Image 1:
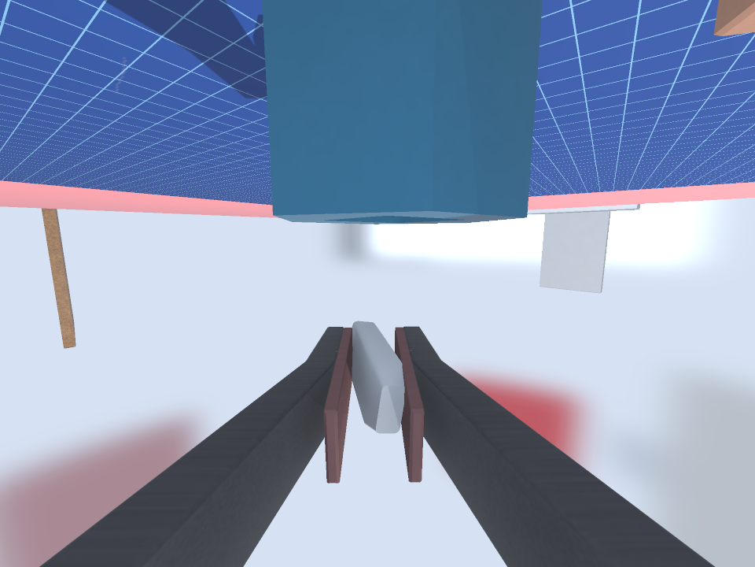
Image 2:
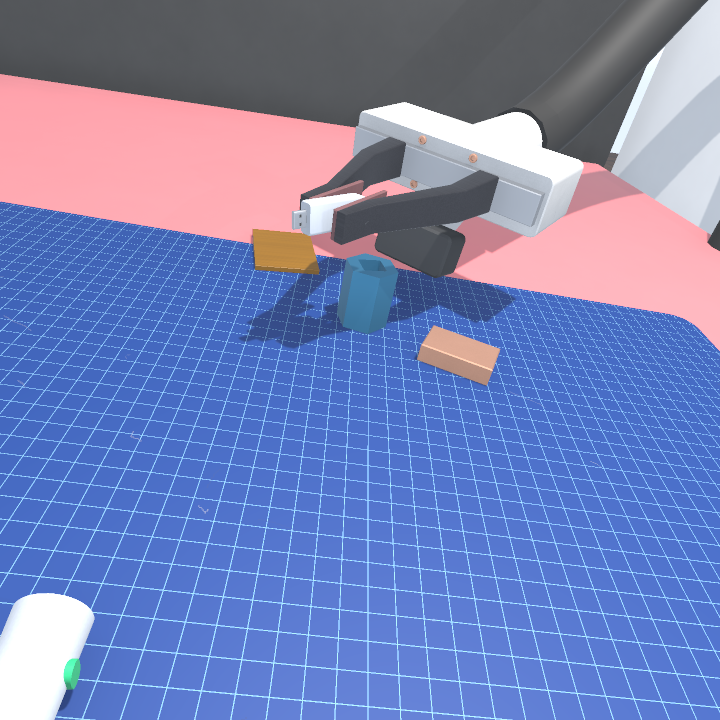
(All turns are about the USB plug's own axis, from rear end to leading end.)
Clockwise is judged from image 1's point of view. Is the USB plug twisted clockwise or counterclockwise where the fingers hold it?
Clockwise
